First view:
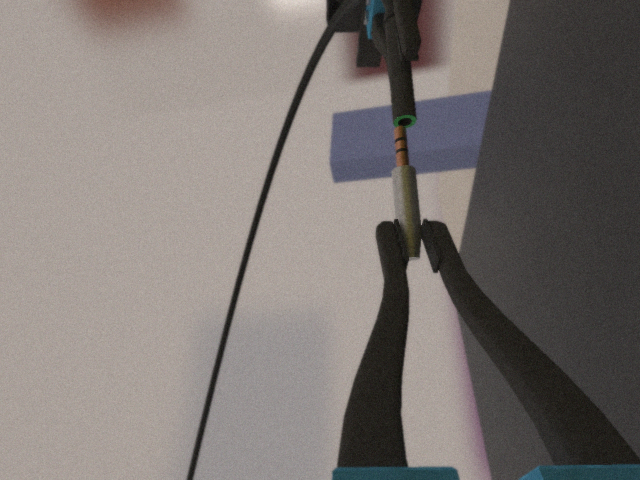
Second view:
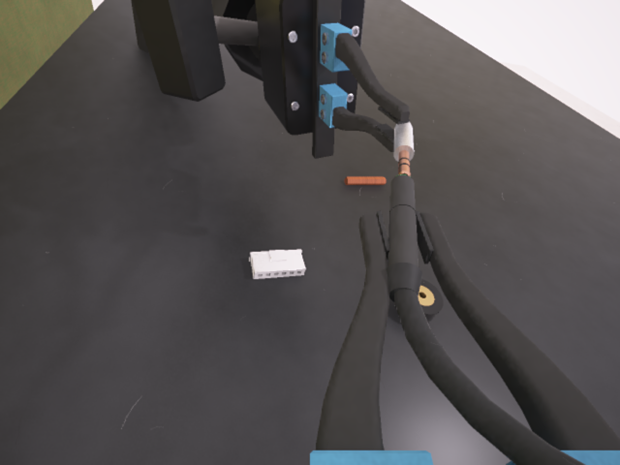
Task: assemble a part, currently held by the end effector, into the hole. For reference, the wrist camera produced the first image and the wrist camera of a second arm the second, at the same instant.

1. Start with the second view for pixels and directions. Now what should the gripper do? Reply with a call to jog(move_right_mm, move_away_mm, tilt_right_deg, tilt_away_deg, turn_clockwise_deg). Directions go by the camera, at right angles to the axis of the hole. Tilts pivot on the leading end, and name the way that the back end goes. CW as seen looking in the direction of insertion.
jog(-0.6, 1.4, 0, 0, 0)
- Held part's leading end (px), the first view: (399, 127)
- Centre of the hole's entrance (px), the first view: (404, 121)
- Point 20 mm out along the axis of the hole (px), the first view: (410, 184)
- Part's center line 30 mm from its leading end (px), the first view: (408, 224)
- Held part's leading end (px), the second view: (404, 176)
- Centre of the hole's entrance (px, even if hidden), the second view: (402, 183)
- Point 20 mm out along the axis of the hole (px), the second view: (401, 151)
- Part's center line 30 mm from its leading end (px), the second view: (403, 132)
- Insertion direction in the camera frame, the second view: [-0.20, 0.67, -0.72]
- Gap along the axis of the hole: 1.8 mm
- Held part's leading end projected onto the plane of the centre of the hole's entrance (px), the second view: (404, 179)
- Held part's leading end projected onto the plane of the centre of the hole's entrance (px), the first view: (399, 122)
